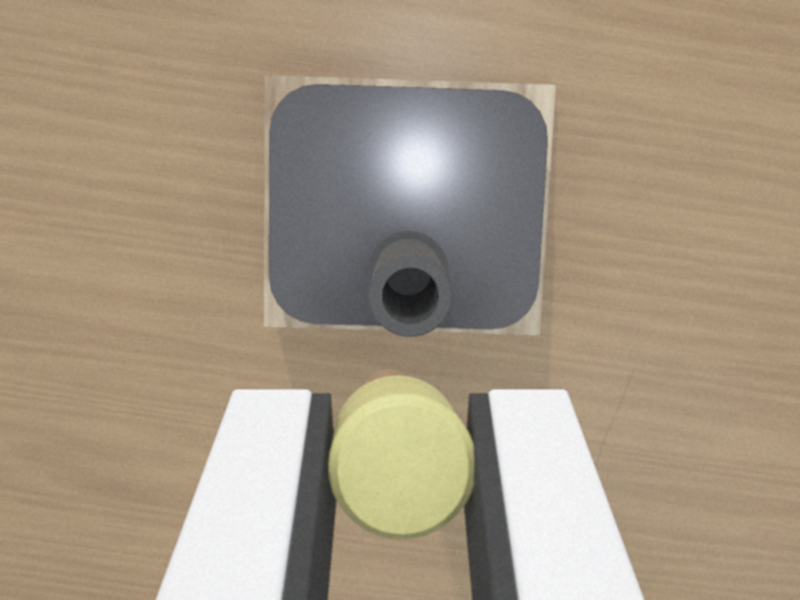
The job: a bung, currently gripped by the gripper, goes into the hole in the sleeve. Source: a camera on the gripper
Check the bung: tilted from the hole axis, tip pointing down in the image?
yes

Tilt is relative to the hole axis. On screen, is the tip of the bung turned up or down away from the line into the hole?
down

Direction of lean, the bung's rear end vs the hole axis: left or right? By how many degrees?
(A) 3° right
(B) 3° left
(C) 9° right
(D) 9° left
A

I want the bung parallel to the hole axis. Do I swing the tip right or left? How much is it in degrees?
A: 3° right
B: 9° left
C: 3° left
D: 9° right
A

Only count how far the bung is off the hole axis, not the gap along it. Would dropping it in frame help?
No

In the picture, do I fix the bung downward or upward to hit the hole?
Fix it upward in the picture.
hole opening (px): (410, 296)
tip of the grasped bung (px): (389, 399)
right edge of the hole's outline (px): (439, 296)

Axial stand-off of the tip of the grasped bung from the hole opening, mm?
Hard to tell when looking along the axis: about 18 to 33 mm. A look from the side would help.
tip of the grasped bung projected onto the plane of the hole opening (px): (391, 355)
